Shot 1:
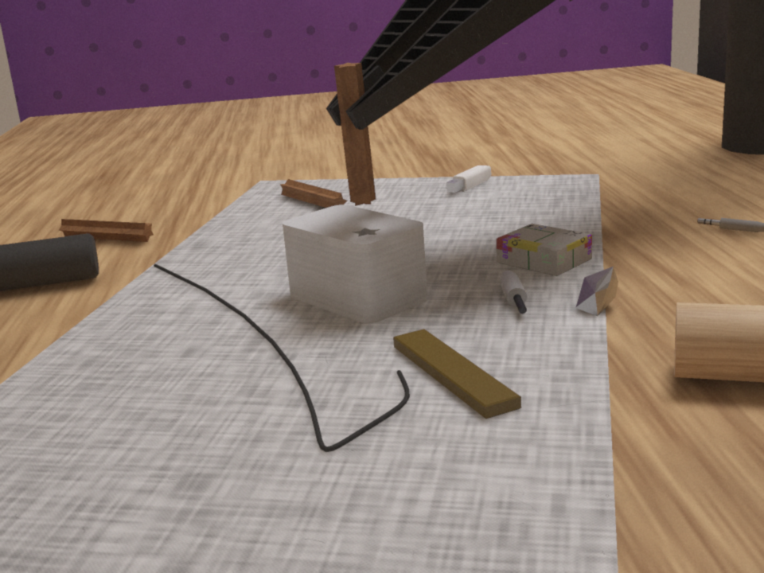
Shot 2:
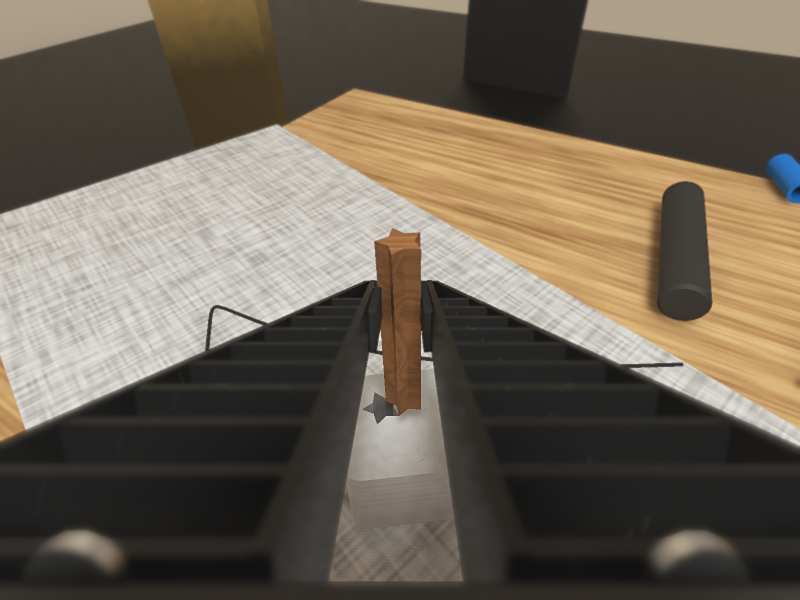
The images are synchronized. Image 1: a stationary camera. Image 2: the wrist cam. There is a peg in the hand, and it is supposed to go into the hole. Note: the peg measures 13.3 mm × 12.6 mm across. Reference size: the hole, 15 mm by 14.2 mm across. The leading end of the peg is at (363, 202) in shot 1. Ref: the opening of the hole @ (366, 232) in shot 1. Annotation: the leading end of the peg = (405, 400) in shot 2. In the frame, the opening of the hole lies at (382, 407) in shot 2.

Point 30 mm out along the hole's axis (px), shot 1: (361, 173)
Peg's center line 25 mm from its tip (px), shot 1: (357, 154)
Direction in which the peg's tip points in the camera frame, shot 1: [0.10, 0.92, 0.38]
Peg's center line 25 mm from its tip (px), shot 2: (403, 353)
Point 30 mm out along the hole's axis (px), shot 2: (378, 357)
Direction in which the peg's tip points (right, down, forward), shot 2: [0.02, 0.77, 0.64]
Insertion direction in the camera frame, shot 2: [0.01, 0.74, 0.68]
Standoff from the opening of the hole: 0.0128 m
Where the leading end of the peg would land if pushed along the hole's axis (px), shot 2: (405, 419)
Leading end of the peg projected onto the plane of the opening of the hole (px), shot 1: (365, 226)

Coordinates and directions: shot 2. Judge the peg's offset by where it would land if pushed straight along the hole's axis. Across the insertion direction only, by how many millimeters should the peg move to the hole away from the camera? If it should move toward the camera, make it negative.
+6.2 mm

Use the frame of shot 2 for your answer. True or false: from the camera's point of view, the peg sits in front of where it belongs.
True

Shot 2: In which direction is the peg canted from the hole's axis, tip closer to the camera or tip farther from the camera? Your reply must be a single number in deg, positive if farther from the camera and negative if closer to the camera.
-3

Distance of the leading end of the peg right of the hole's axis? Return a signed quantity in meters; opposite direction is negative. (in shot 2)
0.0088

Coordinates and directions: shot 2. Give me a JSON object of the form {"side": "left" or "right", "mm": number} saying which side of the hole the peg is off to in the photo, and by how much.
{"side": "right", "mm": 8.8}

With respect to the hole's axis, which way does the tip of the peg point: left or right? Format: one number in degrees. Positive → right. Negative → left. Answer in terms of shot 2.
1

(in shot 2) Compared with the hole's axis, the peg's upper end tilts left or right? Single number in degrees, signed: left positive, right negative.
1

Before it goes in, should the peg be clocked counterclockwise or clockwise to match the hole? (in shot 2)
counterclockwise

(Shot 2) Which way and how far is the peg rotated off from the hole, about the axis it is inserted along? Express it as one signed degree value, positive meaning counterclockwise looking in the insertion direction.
-6°
